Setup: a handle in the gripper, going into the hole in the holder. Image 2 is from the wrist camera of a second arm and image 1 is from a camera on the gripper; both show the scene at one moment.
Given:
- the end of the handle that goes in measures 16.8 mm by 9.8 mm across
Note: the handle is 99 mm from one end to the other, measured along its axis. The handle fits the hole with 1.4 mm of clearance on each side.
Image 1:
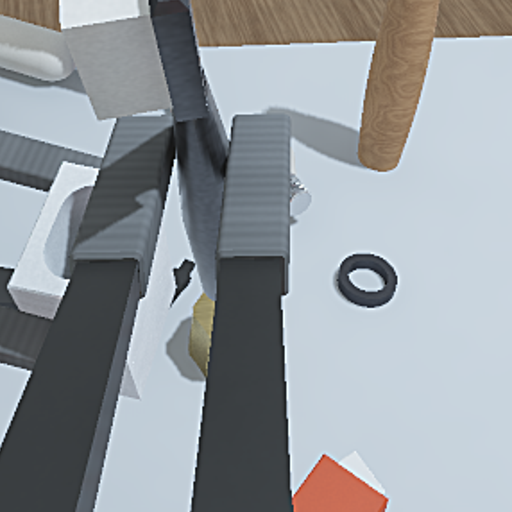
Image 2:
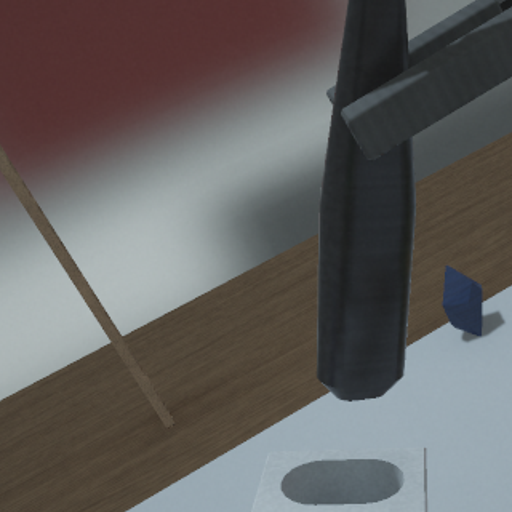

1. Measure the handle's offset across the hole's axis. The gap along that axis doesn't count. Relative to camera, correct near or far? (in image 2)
Near
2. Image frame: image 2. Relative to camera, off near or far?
Far
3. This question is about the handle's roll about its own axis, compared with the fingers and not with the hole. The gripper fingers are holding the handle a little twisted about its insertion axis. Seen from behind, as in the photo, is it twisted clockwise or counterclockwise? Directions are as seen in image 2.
Counterclockwise
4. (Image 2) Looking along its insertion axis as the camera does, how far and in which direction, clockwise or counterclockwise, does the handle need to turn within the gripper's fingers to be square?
It needs to turn 11° clockwise in the fingers.
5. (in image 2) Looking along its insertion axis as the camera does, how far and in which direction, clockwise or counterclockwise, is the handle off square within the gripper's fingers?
It's 11° counterclockwise off square in the fingers.
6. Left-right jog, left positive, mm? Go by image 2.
4 mm
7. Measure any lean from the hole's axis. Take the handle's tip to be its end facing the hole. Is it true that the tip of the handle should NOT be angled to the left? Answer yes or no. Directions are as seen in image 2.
yes
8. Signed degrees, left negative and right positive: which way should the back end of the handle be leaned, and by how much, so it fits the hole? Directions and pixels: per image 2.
-6°
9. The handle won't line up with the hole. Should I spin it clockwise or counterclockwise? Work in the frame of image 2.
Spin it 24° clockwise.
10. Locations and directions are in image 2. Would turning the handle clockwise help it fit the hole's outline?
Yes.
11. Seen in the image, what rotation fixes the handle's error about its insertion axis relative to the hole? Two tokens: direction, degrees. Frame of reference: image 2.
clockwise 24
